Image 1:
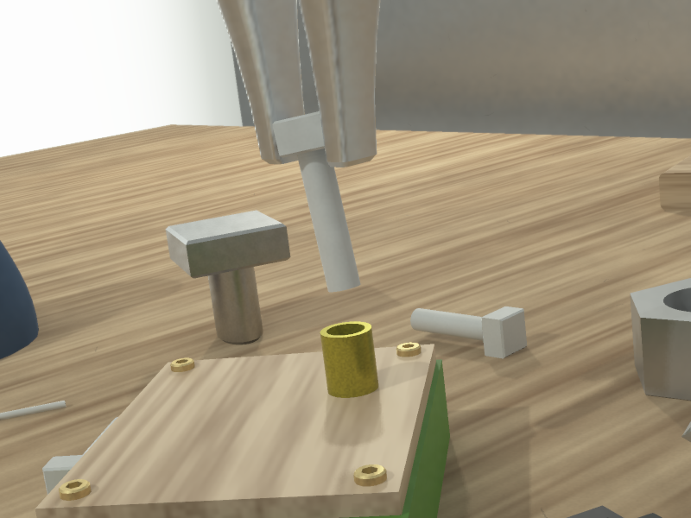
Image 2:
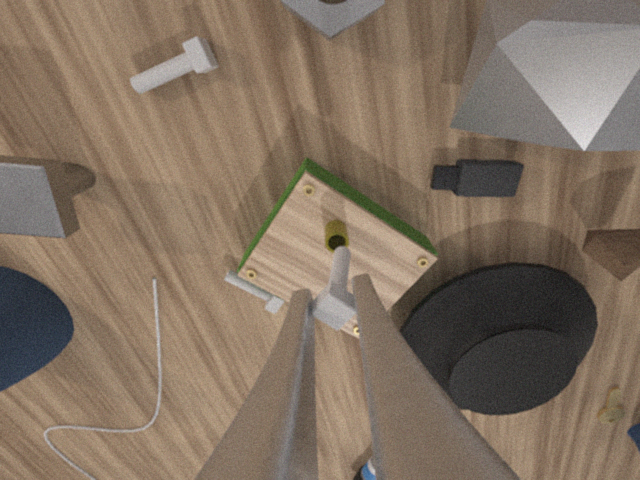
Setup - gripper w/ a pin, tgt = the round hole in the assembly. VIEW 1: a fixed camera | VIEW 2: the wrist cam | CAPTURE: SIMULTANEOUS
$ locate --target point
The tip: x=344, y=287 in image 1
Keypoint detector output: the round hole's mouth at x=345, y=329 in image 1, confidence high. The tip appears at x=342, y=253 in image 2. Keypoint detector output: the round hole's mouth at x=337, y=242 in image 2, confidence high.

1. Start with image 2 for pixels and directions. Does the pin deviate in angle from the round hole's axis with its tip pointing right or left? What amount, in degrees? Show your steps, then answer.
Tip at x=342, y=253
30 mm back along its center line: x=335, y=300
If it were straight, that would be at x=348, y=297
The difference has a component of 12.8 px left
At about 2.93 px/mm, that's 12.8 / 2.93 = 4.4 mm
Its back end leans asin(4.4 / 30) = 8° that way, so its tip points right
Answer: Right, 8°
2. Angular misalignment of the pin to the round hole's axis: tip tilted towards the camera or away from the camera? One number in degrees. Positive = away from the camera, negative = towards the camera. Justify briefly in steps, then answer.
Tip at x=342, y=253
30 mm back along its center line: x=335, y=300
If it were straight, that would be at x=348, y=297
The difference has a component of 2.0 px away from the camera
At about 2.35 px/mm, that's 2.0 / 2.35 = 0.9 mm
Its back end leans asin(0.9 / 30) = 2° that way, so its tip points towards the camera
Answer: -2
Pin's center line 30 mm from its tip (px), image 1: x=312, y=146
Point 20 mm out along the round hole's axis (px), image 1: x=334, y=237
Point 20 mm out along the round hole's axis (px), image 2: x=339, y=266
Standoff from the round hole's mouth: 9.5 mm
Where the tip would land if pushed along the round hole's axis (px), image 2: x=341, y=242
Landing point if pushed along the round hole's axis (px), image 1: x=349, y=331
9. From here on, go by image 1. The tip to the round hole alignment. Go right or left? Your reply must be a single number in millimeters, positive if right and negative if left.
-0.8
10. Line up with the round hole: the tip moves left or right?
Left
